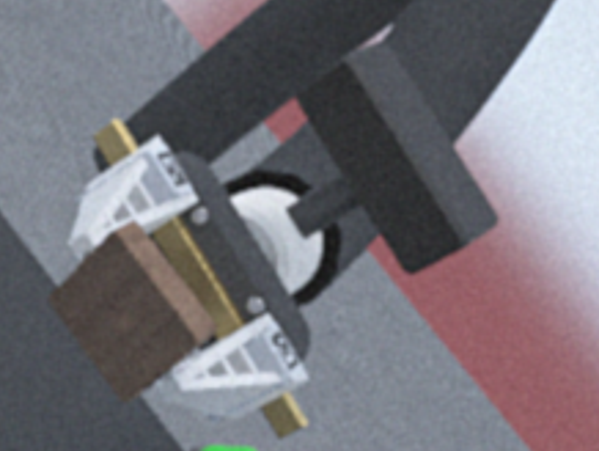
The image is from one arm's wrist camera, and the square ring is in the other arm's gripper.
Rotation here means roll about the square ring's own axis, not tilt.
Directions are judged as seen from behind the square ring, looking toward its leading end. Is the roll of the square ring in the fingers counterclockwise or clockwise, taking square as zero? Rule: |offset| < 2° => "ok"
clockwise
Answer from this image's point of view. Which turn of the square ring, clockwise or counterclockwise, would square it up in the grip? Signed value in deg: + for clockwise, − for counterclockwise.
8
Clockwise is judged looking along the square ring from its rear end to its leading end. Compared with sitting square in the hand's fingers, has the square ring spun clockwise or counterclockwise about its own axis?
clockwise
